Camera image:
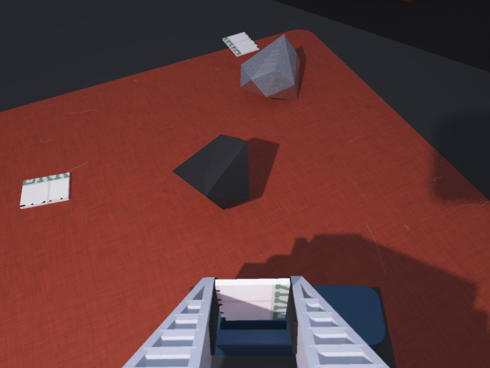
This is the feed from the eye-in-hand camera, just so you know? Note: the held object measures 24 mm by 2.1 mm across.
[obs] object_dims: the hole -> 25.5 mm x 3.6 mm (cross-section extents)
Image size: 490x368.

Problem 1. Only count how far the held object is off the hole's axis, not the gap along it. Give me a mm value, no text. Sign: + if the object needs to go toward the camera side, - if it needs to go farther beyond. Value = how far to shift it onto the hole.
2
